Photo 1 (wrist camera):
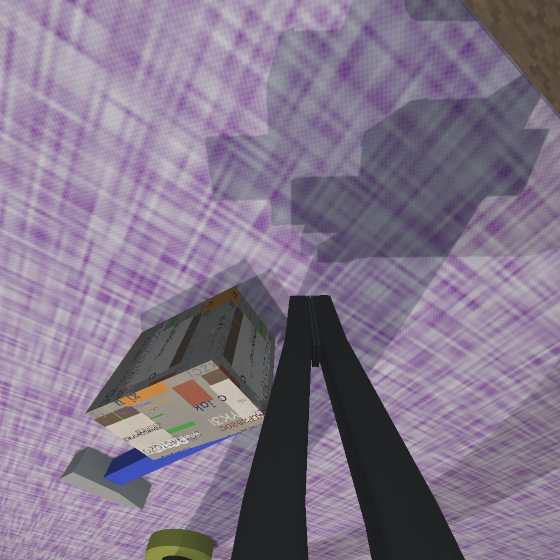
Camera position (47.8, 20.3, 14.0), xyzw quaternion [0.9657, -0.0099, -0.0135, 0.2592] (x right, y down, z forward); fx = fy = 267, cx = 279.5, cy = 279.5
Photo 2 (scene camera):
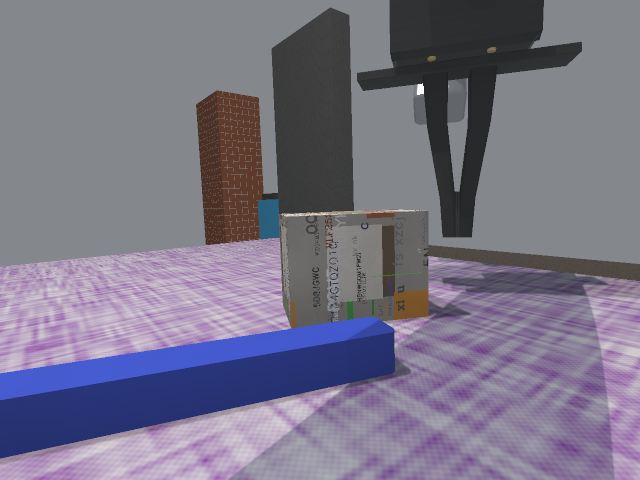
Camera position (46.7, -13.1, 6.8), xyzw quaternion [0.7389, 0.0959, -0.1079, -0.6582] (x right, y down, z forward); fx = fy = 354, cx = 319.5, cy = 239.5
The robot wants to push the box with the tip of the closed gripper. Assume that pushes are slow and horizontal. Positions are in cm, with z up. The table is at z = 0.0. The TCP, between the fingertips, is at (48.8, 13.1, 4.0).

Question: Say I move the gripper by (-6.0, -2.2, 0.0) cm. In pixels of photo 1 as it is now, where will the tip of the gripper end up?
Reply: (189, 341)

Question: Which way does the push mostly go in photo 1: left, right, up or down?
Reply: left

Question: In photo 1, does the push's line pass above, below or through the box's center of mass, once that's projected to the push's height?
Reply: Above it

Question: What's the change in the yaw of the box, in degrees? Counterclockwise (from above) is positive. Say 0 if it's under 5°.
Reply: 24

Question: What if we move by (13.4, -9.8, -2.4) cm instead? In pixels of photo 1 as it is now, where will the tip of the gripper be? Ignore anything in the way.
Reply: (494, 397)

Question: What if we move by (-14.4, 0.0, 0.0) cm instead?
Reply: (5, 308)
